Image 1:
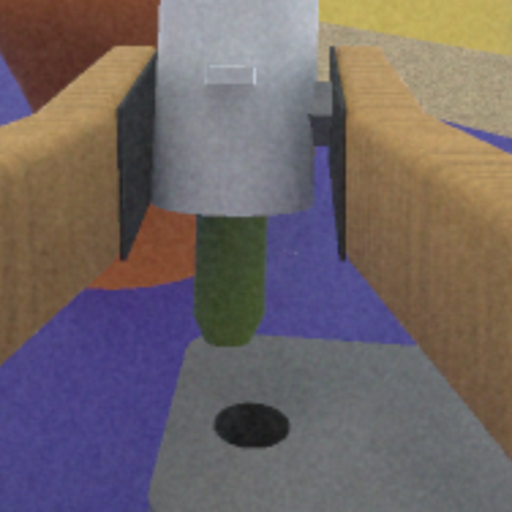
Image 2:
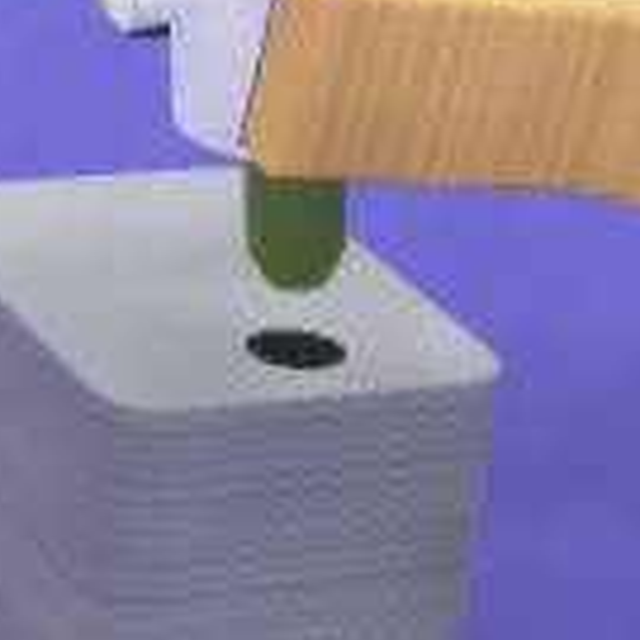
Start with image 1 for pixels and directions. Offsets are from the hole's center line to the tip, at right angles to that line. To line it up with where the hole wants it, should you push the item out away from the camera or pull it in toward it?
Pull in
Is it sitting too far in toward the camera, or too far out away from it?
Too far out away from it
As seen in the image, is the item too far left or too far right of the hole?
Too far left
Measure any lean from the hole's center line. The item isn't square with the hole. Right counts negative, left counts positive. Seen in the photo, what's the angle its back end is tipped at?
2°
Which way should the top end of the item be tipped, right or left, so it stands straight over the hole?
It should be tipped right.
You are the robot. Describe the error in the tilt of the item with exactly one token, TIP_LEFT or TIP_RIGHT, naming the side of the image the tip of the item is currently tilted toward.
TIP_RIGHT
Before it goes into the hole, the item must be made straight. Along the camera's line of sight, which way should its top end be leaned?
Toward the camera
